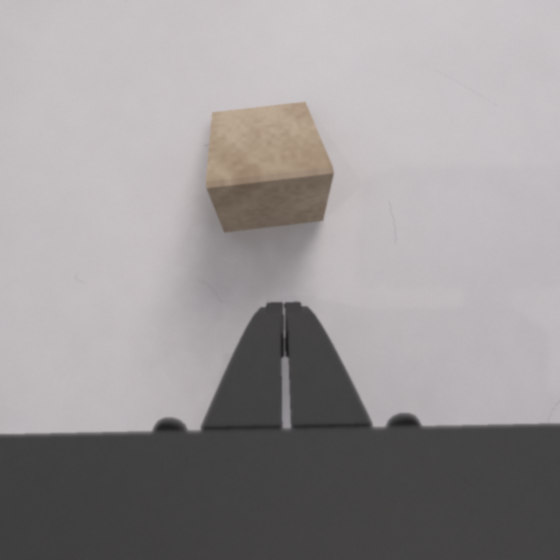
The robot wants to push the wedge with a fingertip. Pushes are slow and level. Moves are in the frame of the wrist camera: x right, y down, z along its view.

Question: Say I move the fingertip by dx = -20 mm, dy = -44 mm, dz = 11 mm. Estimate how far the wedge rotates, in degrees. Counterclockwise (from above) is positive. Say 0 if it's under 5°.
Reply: -29

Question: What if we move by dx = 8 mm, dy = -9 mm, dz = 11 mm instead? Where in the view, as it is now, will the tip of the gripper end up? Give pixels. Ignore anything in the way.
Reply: (307, 284)
